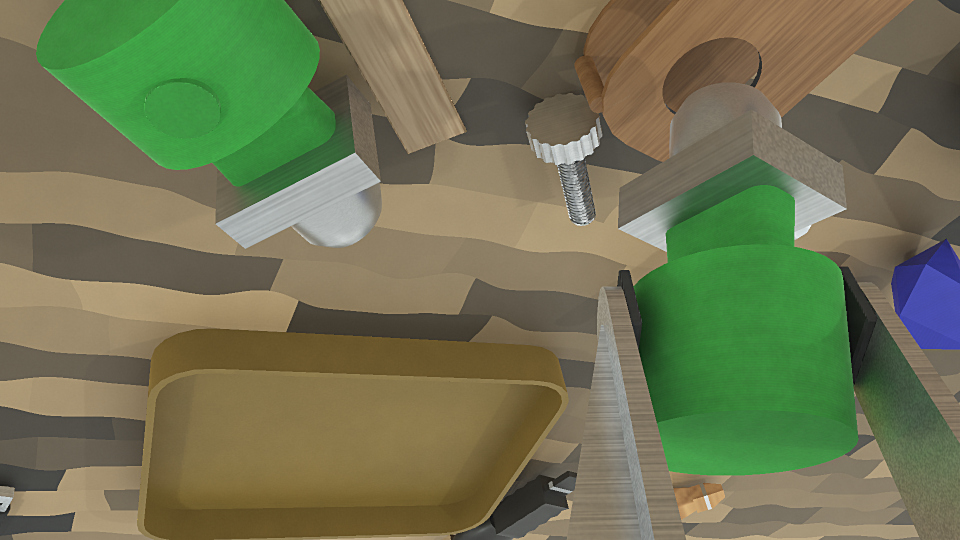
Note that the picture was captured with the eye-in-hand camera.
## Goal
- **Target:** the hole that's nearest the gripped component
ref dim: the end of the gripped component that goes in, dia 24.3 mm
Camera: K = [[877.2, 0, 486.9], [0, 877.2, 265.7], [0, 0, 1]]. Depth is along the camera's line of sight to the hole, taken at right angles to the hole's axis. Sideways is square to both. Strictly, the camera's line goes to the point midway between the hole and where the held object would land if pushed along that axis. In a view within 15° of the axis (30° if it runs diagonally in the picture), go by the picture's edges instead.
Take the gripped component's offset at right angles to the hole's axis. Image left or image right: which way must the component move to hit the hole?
Image right

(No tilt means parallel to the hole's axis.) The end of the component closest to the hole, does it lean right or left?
It leans right.

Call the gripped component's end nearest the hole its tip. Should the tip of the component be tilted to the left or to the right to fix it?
The tip should be tilted to the left.

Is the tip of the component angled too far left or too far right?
Too far right

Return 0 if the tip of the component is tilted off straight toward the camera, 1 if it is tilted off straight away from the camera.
0

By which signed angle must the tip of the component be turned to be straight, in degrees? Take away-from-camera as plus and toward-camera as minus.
+2.2°

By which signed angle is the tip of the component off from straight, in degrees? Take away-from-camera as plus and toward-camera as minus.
-2.2°

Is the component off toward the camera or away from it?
toward

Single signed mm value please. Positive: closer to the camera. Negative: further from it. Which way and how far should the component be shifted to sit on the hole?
-4.0

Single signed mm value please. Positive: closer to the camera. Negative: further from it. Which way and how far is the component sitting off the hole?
4.0
